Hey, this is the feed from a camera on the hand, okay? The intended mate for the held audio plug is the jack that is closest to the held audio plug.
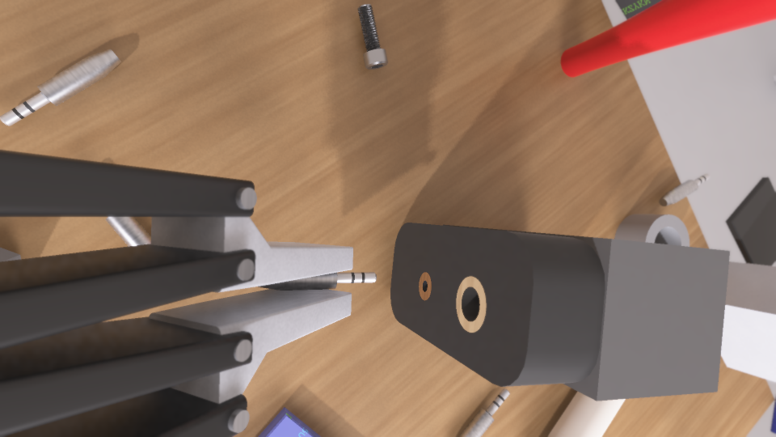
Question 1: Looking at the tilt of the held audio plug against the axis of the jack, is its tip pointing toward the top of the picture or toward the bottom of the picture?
up

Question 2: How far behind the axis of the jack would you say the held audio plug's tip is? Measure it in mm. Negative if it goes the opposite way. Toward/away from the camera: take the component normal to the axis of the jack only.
0

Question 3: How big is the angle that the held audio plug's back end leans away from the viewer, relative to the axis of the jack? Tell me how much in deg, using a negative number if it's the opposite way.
1

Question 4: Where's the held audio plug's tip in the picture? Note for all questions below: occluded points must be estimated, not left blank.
(375, 277)

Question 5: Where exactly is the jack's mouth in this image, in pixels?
(425, 286)

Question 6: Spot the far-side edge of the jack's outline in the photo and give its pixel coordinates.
(422, 286)

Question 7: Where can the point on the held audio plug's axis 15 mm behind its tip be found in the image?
(331, 278)

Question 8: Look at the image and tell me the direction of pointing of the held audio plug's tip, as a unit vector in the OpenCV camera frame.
[0.93, 0.03, 0.36]

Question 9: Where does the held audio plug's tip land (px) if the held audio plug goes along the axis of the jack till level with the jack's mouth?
(424, 279)

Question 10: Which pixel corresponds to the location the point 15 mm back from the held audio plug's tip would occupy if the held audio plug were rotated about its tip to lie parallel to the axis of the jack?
(331, 275)
